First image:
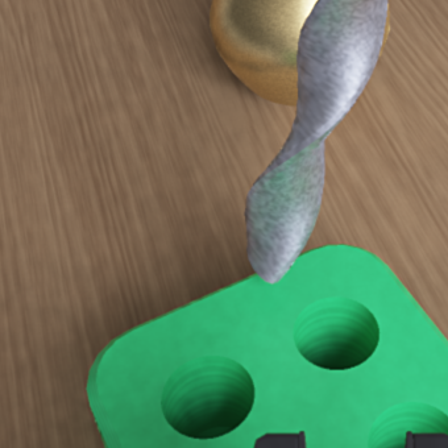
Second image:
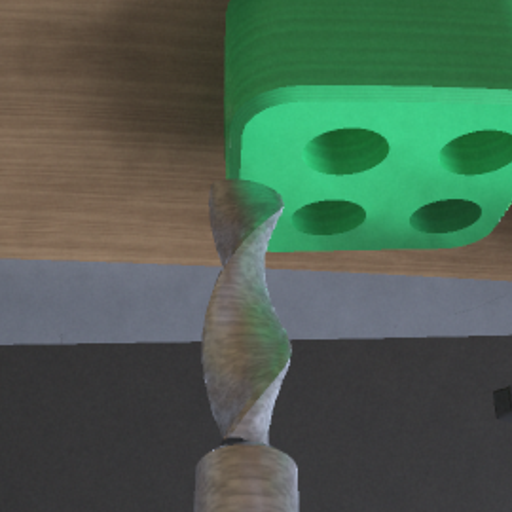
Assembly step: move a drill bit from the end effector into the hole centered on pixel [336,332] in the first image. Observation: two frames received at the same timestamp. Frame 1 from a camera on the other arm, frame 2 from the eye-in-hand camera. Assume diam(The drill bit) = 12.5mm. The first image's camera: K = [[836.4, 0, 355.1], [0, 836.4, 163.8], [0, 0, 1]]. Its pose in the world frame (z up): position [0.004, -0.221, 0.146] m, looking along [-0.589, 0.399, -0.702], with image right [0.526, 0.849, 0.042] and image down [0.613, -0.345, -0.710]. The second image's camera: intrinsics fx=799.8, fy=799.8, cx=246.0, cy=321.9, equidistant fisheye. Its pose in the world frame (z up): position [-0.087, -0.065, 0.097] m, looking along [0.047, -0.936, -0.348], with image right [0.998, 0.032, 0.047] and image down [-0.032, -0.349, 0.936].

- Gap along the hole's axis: 4.7 mm
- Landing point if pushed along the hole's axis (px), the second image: [245, 169]
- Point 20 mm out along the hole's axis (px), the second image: [358, 261]
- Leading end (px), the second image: [246, 193]

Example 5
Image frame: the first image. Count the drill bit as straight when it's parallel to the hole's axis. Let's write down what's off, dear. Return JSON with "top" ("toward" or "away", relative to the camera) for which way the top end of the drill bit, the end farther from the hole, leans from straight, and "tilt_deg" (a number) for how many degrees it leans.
{"top": "away", "tilt_deg": 14}

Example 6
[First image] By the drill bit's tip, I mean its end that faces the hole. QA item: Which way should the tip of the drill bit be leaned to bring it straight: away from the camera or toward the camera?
The tip should be leaned 14° away from the camera.
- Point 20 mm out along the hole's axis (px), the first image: [339, 257]
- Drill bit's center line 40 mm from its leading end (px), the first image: [334, 58]

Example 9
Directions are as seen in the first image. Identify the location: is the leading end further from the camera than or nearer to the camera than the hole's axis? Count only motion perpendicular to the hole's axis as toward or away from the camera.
Further

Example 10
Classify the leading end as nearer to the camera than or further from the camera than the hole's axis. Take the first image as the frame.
Further
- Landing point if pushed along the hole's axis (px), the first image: [264, 276]
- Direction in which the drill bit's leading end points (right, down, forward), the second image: [0.00, -0.74, 0.67]
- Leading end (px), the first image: [263, 259]
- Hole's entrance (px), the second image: [345, 152]

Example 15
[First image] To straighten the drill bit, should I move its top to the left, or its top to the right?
Top to the left
